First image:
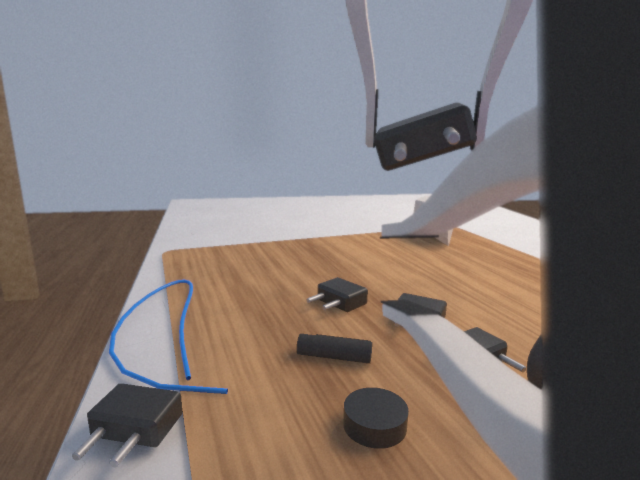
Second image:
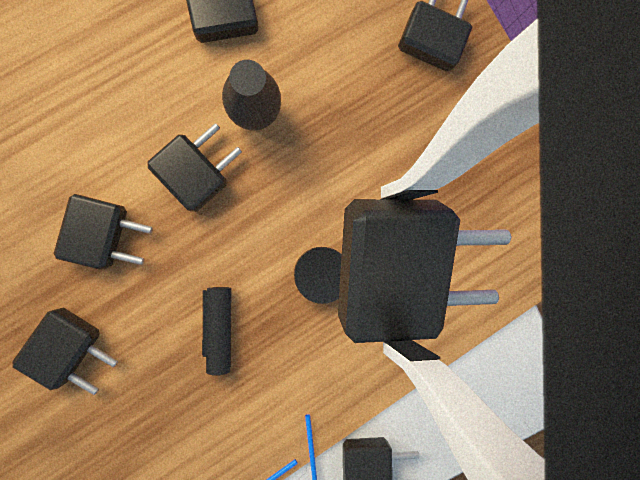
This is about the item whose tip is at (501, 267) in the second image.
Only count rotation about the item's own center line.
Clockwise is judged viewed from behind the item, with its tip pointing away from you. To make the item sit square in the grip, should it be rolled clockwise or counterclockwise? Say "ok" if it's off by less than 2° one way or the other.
counterclockwise
